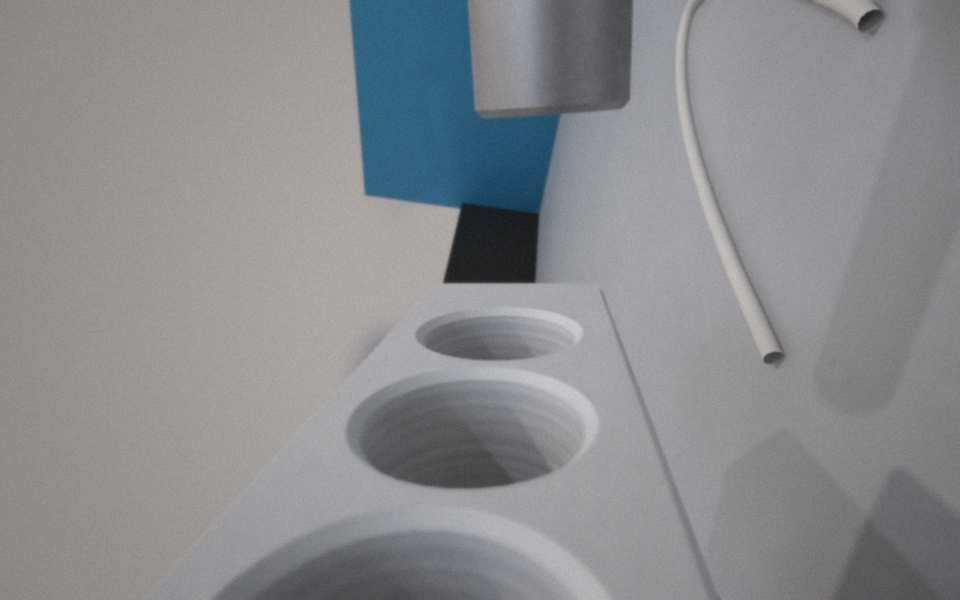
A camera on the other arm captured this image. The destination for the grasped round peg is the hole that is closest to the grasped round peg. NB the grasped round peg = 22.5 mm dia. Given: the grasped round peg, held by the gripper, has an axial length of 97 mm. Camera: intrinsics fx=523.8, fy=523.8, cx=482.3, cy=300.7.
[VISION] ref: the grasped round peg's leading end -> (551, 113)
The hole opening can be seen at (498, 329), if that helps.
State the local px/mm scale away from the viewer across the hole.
2.0

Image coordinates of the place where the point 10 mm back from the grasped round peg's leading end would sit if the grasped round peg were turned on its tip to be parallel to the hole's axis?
(551, 39)

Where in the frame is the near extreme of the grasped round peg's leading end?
(555, 114)

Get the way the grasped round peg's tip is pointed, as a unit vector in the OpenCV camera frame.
[0.06, 0.94, 0.35]

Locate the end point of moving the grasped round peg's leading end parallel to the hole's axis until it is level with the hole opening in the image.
(549, 320)

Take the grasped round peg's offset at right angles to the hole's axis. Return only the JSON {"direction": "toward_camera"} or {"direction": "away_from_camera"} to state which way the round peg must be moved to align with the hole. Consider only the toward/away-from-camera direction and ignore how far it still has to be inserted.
{"direction": "toward_camera"}

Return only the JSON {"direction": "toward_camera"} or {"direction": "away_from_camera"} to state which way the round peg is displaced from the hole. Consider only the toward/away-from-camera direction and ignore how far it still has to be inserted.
{"direction": "away_from_camera"}

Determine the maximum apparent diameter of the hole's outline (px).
150 px

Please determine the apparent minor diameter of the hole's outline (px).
48 px

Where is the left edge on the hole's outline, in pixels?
(424, 330)

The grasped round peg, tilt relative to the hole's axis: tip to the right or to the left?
right

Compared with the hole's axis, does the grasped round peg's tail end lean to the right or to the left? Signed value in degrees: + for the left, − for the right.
+1.7

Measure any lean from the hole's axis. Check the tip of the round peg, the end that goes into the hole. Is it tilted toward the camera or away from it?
Away from it

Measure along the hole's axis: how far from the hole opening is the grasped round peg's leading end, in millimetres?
32.2 mm

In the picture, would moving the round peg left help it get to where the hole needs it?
Yes

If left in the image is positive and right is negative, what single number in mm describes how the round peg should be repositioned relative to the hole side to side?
+8.2 mm

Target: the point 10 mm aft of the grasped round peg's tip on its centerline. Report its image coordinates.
(549, 38)

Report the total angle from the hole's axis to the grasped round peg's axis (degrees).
5.6°
